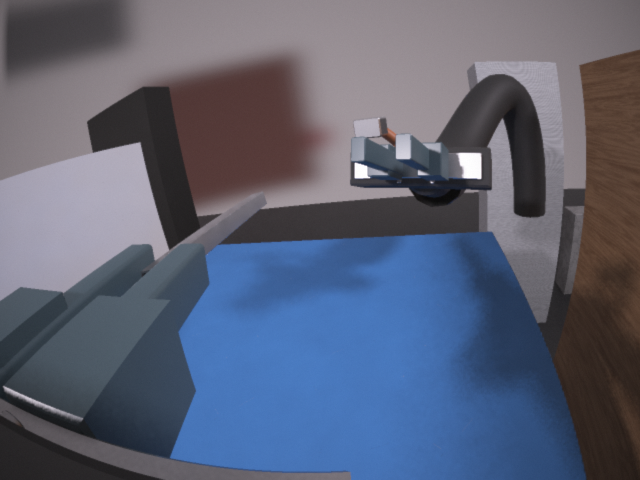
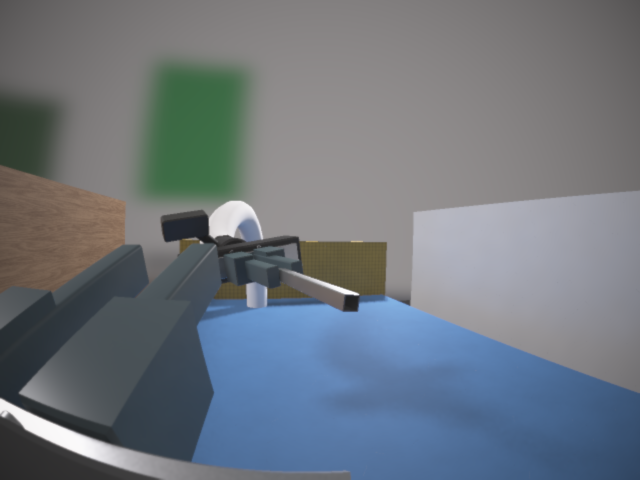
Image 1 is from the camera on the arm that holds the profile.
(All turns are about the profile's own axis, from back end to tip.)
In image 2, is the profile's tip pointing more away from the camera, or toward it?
Toward

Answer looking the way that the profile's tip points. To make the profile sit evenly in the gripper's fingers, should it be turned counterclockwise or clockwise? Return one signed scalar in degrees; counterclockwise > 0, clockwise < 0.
-15

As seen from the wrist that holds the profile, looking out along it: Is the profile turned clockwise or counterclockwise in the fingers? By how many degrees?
Counterclockwise, 15 degrees

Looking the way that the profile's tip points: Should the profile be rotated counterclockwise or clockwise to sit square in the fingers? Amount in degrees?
Clockwise, 15 degrees

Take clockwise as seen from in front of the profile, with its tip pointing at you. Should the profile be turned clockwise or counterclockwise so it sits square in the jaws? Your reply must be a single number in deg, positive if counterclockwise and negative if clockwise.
15
